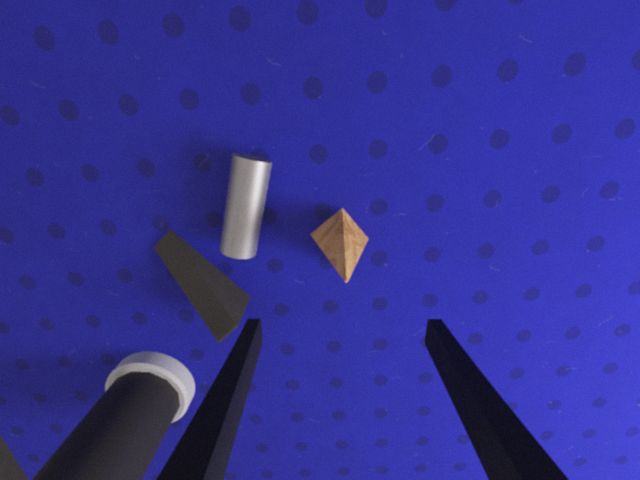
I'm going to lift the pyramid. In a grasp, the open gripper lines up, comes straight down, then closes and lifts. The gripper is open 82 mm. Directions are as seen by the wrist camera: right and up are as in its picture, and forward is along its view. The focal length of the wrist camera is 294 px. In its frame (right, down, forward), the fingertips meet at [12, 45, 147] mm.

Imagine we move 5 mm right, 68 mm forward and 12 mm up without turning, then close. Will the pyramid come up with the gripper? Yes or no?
No

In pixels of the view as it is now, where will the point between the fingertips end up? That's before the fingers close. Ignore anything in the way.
[343, 284]

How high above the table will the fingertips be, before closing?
67 mm

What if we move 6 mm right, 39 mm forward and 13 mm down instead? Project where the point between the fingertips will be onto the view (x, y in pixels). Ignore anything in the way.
[348, 331]

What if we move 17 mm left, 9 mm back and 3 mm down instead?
[308, 341]

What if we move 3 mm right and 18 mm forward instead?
[346, 320]

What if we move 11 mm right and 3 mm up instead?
[365, 323]

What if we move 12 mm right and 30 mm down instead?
[368, 389]

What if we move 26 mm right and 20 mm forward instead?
[387, 319]

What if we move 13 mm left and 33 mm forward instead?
[318, 313]

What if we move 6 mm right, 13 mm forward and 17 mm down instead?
[353, 354]
